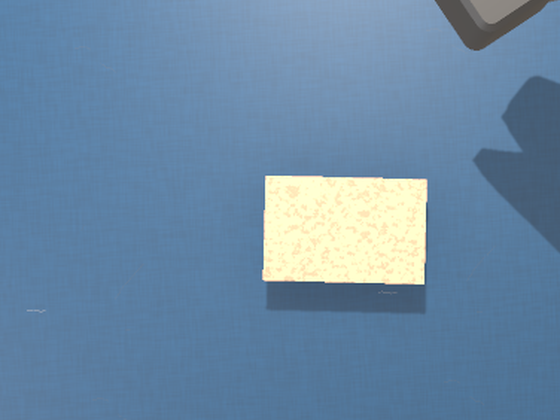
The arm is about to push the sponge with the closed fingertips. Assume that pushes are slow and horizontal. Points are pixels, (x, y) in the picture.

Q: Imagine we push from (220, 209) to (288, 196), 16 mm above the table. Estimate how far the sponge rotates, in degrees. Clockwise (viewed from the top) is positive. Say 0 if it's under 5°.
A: 14
